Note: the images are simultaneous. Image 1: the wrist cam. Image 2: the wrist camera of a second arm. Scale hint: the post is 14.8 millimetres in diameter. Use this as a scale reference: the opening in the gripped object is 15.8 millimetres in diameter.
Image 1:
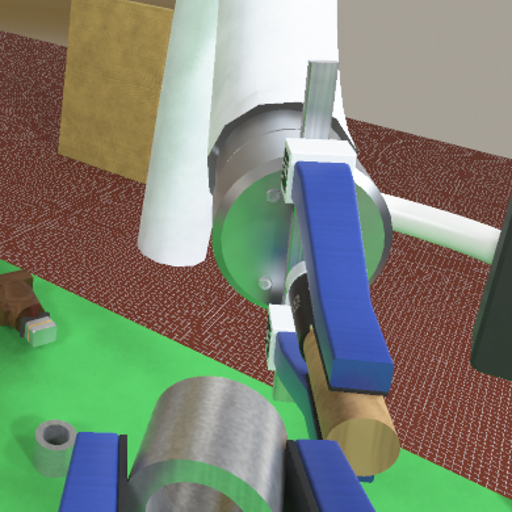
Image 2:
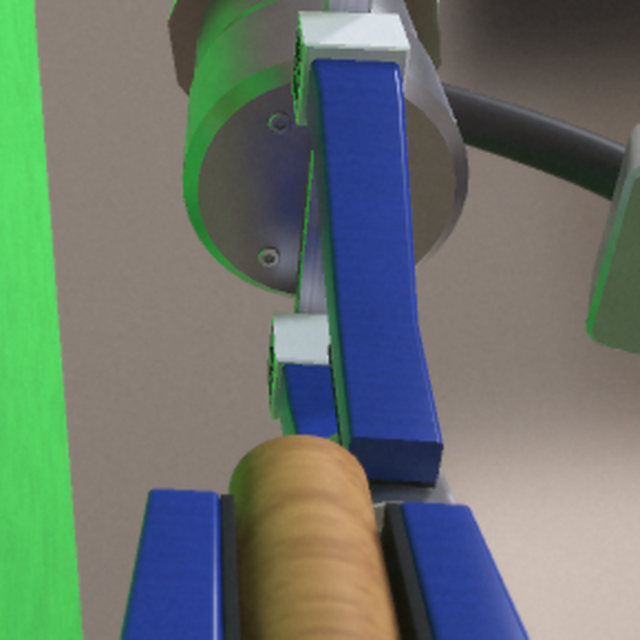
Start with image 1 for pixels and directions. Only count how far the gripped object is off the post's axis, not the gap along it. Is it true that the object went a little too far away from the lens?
No
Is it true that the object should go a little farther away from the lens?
Yes
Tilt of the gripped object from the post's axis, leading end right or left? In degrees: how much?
right, 8 degrees
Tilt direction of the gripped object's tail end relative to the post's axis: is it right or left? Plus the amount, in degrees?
left, 8 degrees
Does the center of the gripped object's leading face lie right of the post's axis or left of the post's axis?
left
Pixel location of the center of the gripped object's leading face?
[218, 432]
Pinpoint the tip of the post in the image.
[362, 447]
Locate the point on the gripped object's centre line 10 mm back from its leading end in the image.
[208, 473]
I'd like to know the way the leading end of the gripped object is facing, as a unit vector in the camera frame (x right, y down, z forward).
[0.31, -0.35, 0.89]
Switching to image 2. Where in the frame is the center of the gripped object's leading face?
[395, 584]
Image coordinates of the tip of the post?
[298, 492]
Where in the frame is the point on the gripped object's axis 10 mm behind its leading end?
[381, 540]
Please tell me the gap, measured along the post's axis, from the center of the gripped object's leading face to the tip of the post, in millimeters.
21.1 mm
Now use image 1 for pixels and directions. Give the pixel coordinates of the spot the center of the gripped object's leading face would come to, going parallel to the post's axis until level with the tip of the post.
[217, 364]
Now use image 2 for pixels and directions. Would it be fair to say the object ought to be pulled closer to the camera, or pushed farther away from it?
pulled
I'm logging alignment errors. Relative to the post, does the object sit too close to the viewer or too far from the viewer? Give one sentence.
It sits too far from the viewer.
